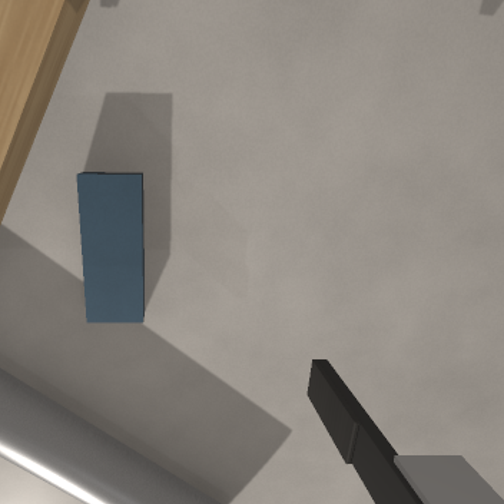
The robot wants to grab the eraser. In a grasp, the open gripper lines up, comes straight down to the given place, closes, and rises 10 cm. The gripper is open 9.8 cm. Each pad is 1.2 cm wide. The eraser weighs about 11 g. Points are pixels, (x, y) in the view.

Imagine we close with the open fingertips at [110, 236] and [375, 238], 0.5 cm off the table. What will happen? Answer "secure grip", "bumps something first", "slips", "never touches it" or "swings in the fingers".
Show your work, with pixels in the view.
Way in: a finger hits the eraser at [105, 256].
Answer: bumps something first
